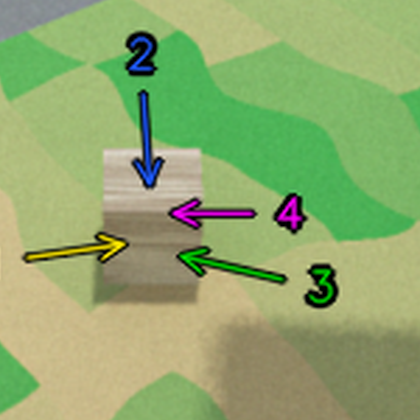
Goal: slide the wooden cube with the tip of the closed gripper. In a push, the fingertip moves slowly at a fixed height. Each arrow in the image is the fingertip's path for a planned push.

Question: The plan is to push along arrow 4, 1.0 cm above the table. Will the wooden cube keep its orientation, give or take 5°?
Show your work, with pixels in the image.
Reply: The push goes from (251, 213) to (174, 213).
In the image, it goes mostly left.
The center of mass is at (152, 216). Projected to the push's height, it's at (151, 231).
The push's line passes above the center of mass.
Pushing left, above the center of mass, turns it counterclockwise.
Answer: No
